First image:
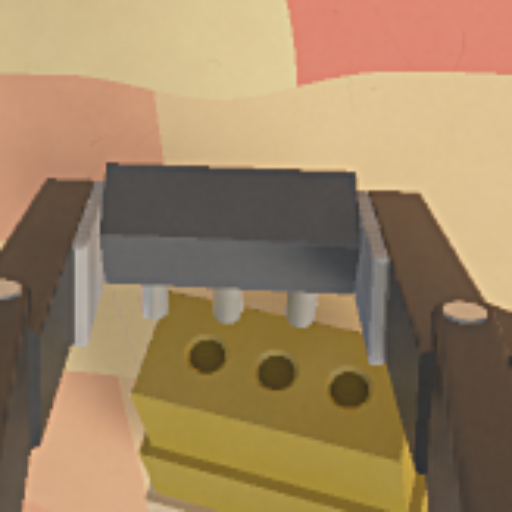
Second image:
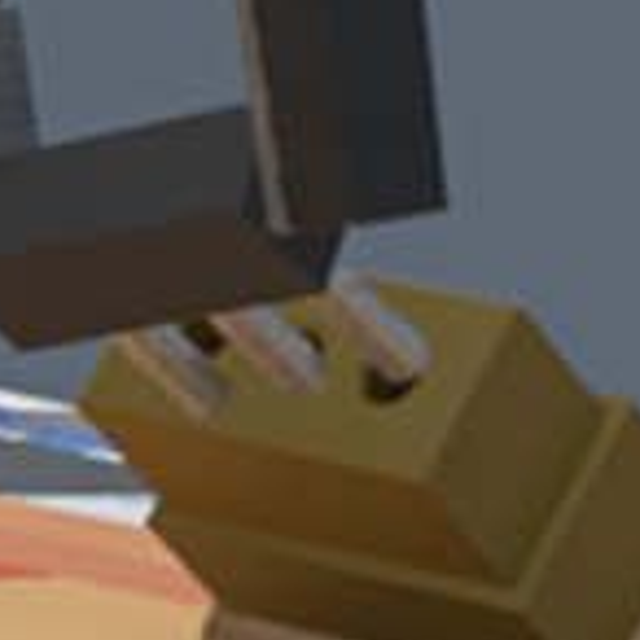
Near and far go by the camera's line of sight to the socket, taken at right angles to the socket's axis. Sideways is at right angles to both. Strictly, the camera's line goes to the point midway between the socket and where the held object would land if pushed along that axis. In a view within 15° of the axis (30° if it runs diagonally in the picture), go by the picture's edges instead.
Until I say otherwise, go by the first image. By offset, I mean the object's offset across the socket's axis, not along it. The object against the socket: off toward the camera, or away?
away
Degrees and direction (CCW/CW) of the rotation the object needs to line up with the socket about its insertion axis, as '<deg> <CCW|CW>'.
15.4 CW
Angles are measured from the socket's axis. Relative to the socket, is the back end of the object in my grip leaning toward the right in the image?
Yes
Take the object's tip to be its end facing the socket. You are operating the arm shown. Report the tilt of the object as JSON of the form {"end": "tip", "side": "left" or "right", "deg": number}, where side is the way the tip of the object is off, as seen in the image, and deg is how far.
{"end": "tip", "side": "left", "deg": 8.3}
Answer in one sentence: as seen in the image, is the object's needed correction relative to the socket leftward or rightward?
Its needed correction is rightward.
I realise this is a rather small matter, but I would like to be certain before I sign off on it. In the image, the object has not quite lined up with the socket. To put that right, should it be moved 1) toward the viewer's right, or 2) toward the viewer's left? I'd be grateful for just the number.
1
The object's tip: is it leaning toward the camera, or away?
away
